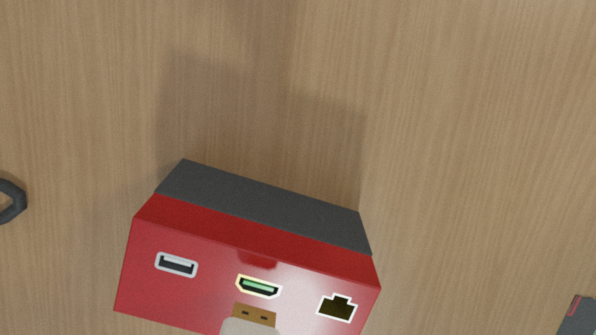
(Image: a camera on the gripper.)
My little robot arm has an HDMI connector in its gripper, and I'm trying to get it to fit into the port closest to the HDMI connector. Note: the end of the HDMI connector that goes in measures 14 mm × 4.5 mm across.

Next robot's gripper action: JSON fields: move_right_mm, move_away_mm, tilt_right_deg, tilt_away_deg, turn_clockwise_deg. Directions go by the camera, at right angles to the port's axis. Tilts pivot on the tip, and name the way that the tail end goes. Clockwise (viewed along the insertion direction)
{"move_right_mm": 0.0, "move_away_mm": 0.0, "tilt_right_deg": 0, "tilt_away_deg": 0, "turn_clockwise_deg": 0}

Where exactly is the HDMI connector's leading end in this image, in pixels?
(254, 311)

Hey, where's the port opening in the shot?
(258, 287)

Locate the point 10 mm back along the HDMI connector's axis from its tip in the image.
(250, 334)

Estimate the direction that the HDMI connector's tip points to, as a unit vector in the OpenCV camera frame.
[0.01, -0.33, 0.94]

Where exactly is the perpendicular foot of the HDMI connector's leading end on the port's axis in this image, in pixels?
(254, 311)

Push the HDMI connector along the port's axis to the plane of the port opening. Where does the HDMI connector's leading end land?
(258, 287)

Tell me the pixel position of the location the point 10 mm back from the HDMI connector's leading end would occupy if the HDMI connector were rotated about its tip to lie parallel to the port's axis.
(250, 334)
